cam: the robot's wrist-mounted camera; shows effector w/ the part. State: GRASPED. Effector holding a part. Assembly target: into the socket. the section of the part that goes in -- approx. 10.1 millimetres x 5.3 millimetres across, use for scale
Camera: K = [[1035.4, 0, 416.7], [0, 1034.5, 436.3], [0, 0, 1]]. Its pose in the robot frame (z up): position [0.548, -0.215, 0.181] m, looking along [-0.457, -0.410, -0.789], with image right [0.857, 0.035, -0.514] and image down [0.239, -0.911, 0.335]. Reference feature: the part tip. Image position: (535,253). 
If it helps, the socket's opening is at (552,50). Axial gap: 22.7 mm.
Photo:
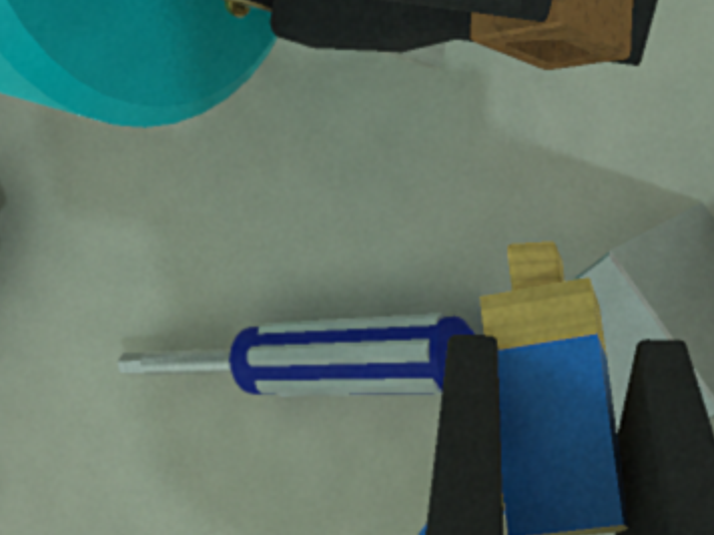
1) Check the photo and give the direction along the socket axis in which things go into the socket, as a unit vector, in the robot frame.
[-0.16, 0.95, -0.26]

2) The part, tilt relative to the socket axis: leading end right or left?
Left

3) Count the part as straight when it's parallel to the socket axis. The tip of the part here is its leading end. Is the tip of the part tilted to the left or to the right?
The tip is tilted to the left.

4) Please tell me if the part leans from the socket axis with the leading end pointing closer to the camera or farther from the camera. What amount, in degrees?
Farther, 15°

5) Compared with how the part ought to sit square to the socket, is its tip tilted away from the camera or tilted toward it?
Away from the camera

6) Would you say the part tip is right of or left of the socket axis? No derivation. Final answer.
Left

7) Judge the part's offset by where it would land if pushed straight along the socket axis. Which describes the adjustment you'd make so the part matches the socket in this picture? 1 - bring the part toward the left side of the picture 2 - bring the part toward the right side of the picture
2

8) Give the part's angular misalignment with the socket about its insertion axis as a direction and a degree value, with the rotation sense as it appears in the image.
clockwise 23 deg

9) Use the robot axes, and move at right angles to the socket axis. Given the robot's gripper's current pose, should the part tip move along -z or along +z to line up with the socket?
-z

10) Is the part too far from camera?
No

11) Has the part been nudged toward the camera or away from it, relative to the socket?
Toward it

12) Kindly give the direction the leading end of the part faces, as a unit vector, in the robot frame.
[-0.40, 0.82, -0.41]

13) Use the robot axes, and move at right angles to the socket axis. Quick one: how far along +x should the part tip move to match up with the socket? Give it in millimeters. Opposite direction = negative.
0
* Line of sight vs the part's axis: 71°
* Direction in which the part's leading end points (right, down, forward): [-0.10, -0.98, 0.16]
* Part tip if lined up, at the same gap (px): (544,254)
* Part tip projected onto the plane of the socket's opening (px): (543,47)
